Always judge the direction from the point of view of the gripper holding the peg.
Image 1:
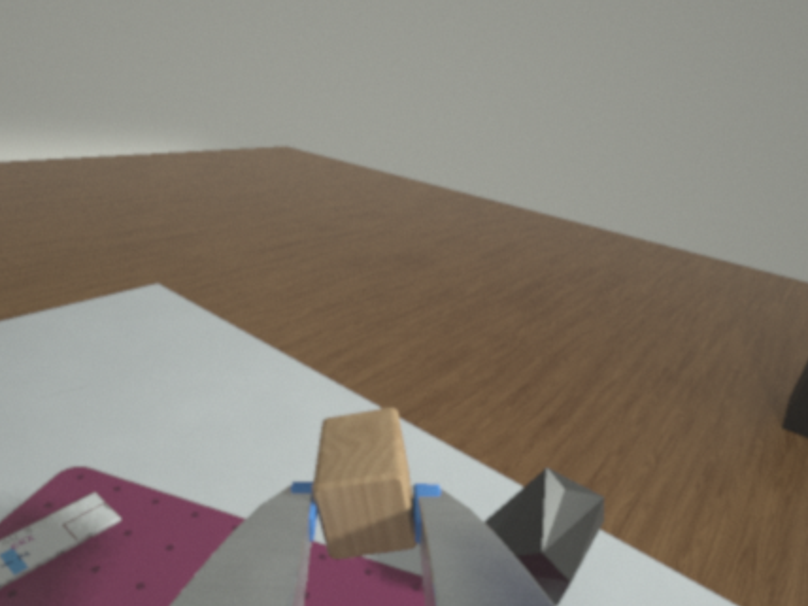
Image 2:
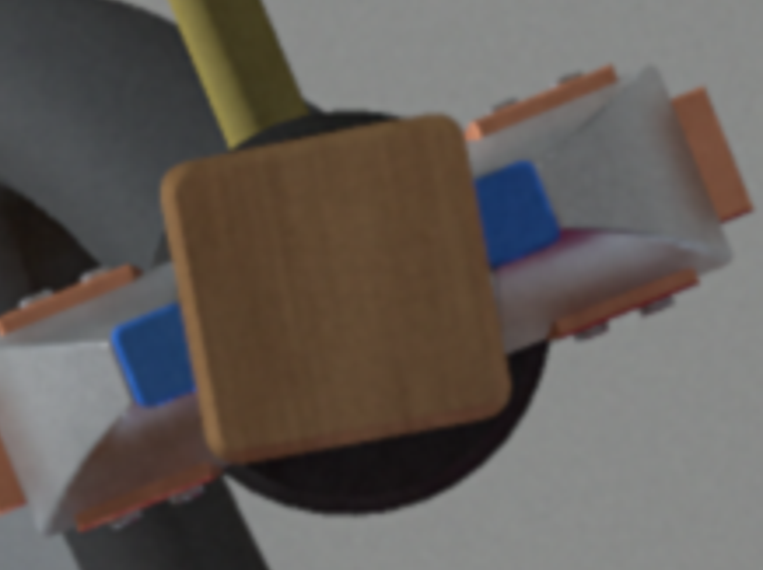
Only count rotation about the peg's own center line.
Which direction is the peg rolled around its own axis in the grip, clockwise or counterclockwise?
counterclockwise
